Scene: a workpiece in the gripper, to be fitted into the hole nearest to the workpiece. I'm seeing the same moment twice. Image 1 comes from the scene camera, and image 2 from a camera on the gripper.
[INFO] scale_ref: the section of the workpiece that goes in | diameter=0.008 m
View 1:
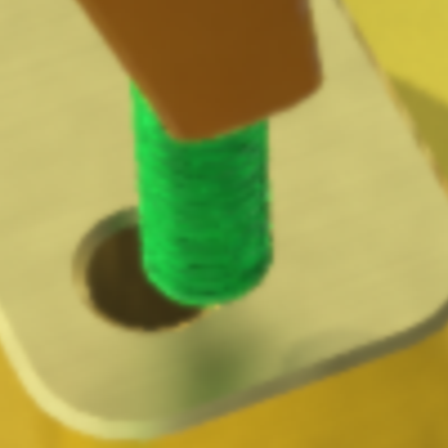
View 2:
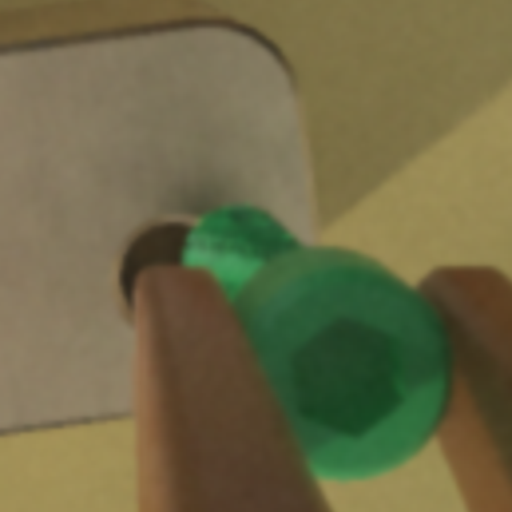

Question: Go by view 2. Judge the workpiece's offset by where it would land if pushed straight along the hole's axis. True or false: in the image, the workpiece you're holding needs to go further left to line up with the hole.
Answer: True
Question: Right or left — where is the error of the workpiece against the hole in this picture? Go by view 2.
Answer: Right
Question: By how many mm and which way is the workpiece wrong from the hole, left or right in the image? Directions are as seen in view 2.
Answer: 3.8 mm right
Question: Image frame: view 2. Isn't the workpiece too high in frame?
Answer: Yes
